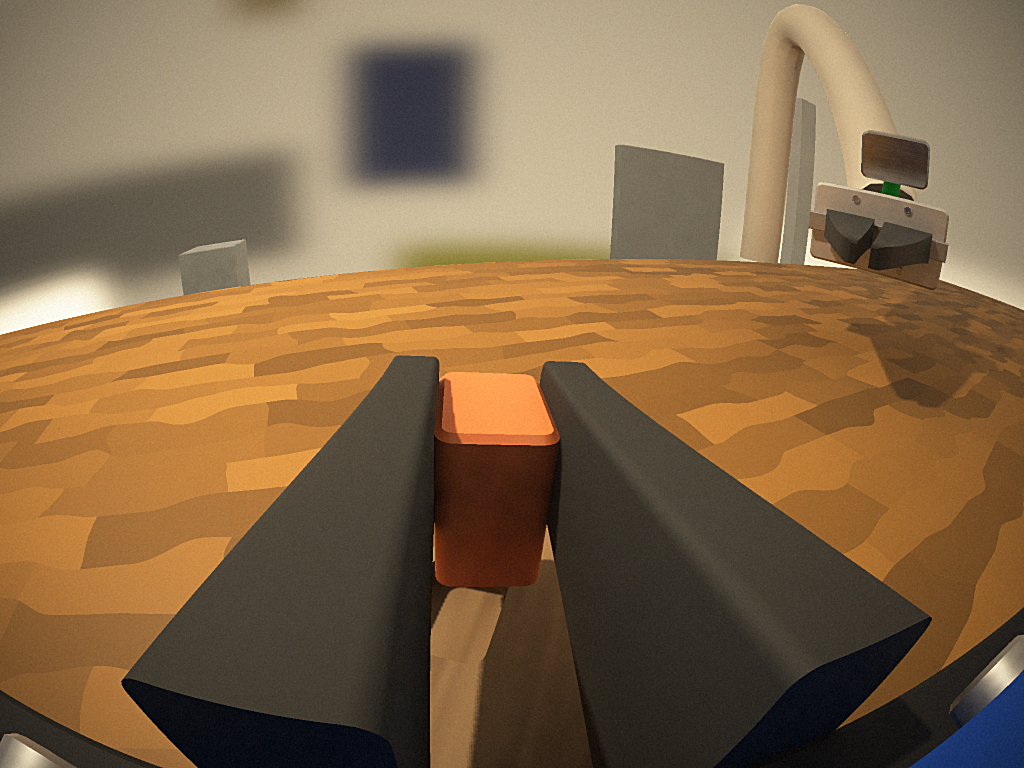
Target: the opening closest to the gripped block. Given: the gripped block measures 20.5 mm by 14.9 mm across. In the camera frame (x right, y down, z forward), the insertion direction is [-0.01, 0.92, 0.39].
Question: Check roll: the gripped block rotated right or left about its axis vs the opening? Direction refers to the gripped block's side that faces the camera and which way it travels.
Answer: Right
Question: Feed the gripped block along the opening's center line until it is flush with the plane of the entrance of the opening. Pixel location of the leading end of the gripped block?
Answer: x=484, y=591
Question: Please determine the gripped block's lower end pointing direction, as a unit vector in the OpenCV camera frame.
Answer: [-0.08, 0.92, 0.38]
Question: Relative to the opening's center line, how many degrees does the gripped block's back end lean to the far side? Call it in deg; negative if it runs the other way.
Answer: 0
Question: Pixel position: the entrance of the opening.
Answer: x=453, y=607
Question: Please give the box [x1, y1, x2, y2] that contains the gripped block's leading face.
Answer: [441, 506, 532, 586]
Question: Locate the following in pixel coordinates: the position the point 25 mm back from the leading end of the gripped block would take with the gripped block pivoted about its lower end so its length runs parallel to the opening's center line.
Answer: x=481, y=401
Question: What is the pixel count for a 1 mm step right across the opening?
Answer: 5.9
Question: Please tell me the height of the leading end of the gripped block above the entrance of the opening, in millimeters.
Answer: 11.7 mm
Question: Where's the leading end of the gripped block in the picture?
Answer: x=483, y=543
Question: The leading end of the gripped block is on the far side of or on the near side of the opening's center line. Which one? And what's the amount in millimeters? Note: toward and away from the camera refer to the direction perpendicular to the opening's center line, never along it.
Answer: Far side, 3.4 mm
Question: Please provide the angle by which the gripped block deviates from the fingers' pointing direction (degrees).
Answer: 90°
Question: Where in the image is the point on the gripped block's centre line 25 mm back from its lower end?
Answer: x=493, y=401
